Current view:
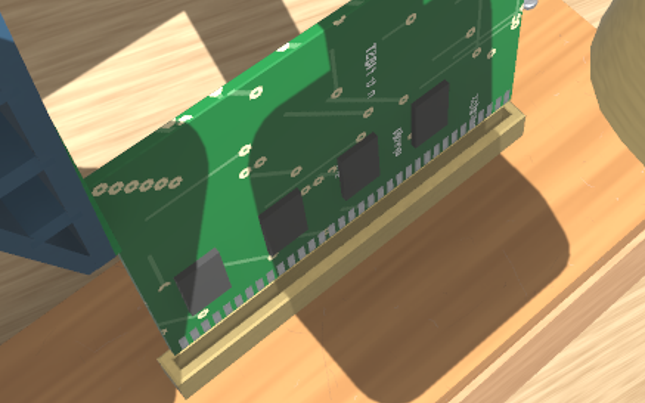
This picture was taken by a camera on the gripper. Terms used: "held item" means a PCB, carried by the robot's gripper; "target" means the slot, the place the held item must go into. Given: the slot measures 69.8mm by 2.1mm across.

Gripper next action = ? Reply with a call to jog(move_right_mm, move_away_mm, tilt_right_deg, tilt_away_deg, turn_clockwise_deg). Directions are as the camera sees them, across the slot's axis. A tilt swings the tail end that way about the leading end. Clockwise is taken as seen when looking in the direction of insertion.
jog(0.0, 0.0, 0, 0, 0)
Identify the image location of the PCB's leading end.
[352, 215]
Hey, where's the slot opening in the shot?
[353, 227]
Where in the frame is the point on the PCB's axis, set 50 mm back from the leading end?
[330, 27]
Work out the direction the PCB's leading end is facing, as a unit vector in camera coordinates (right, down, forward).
[-0.01, 0.54, 0.84]
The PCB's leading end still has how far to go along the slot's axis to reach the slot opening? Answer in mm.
4.5 mm
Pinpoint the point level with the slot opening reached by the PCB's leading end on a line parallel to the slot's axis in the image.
[353, 227]
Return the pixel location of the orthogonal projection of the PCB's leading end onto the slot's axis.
[352, 215]
